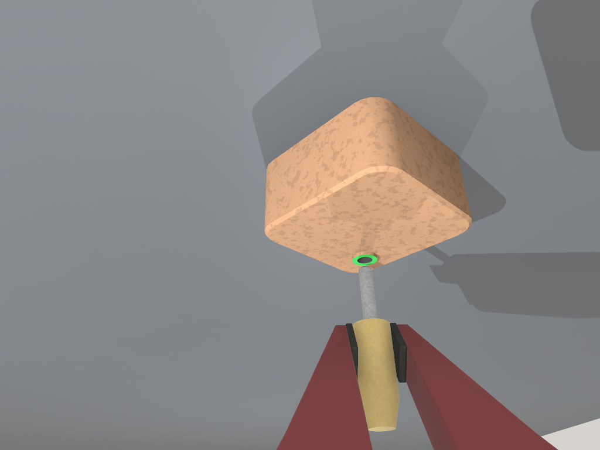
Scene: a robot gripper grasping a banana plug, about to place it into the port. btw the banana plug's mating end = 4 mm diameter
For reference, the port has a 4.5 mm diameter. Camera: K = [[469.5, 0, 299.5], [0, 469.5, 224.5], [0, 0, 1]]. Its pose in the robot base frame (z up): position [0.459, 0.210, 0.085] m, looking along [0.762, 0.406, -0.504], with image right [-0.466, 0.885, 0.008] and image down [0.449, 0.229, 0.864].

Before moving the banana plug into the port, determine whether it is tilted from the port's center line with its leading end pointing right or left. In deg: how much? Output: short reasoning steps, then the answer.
Leading end at [365, 268]
30 mm back along its center line: [375, 368]
If it were straight, that would be at [373, 369]
The difference has a component of 2.0 px right
At about 3.78 px/mm, that's 2.0 / 3.78 = 0.5 mm
Its back end leans asin(0.5 / 30) = 1° that way, so its leading end points left
Answer: left, 1°
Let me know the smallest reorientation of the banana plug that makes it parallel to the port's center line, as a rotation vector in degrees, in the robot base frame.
[-1, 3, 0]
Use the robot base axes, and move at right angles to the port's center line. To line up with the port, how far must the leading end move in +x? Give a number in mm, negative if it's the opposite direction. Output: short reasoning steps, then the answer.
Move right ≈ 0.1 mm, along [-0.60, 0.80, 0.00]
Move away from the camera ≈ -1.4 mm, along [0.80, 0.60, 0.00]
x: 0.1 × -0.6 + -1.4 × 0.8 = -1.2 mm
Answer: -1.2
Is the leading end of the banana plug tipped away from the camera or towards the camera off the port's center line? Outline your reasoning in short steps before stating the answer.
Leading end at [365, 268]
30 mm back along its center line: [375, 368]
If it were straight, that would be at [373, 369]
The difference has a component of 1.1 px towards the camera
At about 0.88 px/mm, that's 1.1 / 0.88 = 1.2 mm
Its back end leans asin(1.2 / 30) = 2° that way, so its leading end points away from the camera
Answer: away
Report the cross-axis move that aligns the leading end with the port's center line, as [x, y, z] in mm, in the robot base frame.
[-1.2, -0.7, 0.0]
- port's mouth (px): [364, 260]
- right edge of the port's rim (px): [372, 259]
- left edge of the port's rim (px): [357, 260]
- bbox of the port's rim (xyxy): [357, 256, 372, 263]
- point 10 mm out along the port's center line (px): [367, 291]
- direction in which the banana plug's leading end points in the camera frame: [-0.02, -0.84, 0.54]
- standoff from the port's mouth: 2.0 mm
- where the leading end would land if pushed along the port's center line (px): [364, 262]
